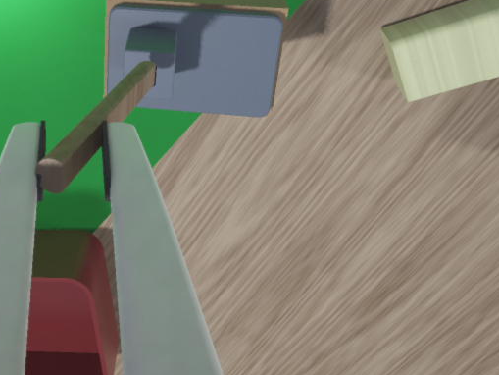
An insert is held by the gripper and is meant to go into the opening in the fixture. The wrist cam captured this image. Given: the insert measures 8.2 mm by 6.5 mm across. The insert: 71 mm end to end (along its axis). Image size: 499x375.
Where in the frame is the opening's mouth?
[148, 75]

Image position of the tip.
[147, 73]

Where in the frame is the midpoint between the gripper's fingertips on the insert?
[73, 132]

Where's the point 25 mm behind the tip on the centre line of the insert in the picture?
[121, 101]

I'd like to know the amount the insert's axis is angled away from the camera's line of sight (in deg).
25 degrees

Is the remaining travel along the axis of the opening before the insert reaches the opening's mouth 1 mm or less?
No

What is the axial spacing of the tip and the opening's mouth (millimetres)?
10 mm

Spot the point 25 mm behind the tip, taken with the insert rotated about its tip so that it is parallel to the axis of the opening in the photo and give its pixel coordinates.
[140, 111]

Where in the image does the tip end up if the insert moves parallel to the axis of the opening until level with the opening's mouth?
[149, 60]

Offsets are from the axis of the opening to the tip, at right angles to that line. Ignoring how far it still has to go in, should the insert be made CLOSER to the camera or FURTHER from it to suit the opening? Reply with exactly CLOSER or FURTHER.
FURTHER

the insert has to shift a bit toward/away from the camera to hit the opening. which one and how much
away, 5 mm

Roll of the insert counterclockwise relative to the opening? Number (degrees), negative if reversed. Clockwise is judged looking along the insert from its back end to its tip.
0

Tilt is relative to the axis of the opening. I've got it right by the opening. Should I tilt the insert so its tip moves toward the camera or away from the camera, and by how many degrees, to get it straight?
Tip toward the camera, 4°

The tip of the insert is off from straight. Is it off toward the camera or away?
away

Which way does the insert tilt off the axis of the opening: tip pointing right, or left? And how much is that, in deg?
Right, 13 degrees

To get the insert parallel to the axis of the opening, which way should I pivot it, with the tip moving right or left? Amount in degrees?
Left, 13 degrees
